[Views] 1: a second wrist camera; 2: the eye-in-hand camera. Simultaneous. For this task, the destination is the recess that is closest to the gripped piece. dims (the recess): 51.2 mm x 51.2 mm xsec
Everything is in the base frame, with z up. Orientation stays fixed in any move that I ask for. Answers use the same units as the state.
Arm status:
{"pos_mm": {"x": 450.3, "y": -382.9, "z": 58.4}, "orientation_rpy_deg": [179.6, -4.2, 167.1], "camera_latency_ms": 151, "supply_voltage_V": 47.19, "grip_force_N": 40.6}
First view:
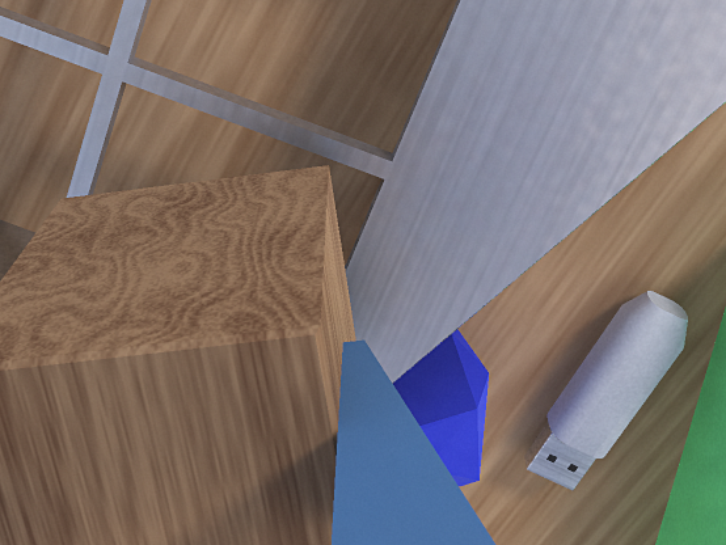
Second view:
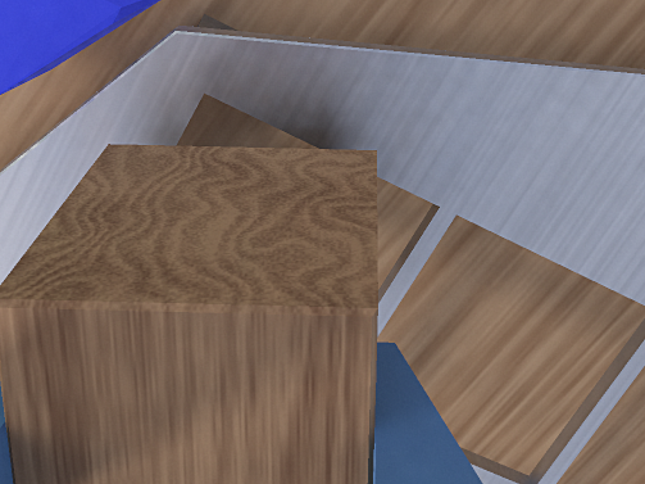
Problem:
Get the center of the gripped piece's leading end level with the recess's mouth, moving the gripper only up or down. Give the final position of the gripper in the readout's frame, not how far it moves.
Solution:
{"x": 450.3, "y": -382.9, "z": 48.2}

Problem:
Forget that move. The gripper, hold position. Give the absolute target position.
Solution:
{"x": 450.3, "y": -382.9, "z": 58.4}
